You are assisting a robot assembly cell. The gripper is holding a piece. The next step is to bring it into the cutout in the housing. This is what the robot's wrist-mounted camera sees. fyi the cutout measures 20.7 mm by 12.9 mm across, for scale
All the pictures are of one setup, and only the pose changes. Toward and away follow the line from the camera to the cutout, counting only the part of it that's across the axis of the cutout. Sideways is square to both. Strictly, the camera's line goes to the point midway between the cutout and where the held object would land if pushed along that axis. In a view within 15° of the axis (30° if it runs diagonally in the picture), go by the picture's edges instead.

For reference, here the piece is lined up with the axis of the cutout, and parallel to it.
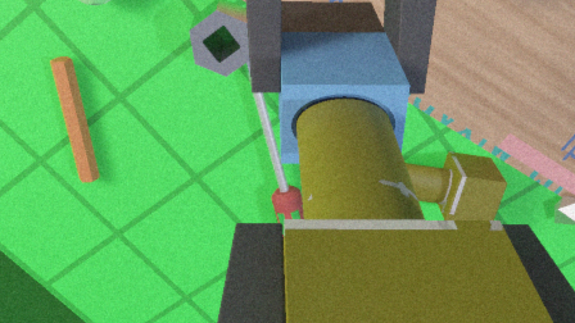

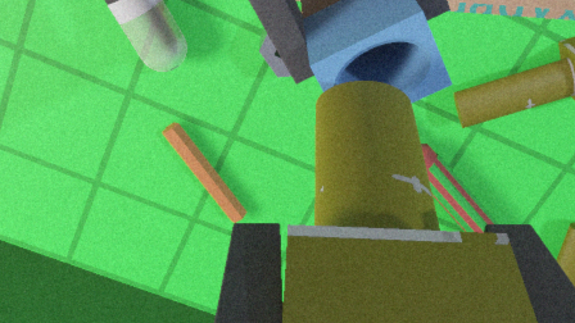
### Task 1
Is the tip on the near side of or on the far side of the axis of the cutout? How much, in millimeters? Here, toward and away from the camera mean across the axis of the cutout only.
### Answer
Far side, 0.8 mm

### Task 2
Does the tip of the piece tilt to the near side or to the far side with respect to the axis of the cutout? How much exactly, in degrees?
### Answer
Near side, 4°
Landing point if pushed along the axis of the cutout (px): x=357, y=87
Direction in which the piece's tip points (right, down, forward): [0.05, -0.59, 0.80]

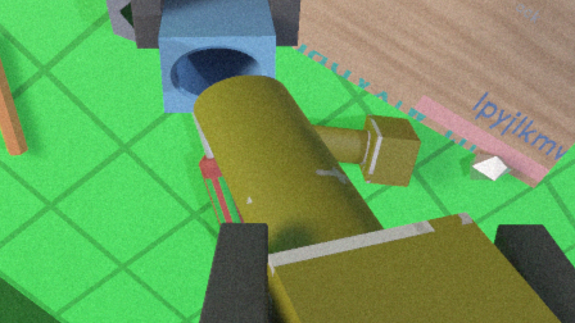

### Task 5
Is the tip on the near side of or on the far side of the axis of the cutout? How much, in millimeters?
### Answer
Near side, 3.1 mm

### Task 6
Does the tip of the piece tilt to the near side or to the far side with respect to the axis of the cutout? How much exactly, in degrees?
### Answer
Near side, 7°
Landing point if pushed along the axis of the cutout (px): x=238, y=62
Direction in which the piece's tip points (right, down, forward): [-0.33, -0.60, 0.73]

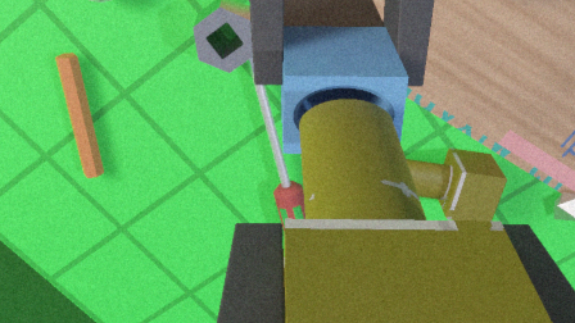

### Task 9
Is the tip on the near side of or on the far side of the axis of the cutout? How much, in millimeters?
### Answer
0.0 mm

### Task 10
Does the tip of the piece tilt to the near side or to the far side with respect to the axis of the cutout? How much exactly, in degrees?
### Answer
0°
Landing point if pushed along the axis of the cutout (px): x=344, y=116
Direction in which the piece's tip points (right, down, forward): [0.00, -0.52, 0.85]
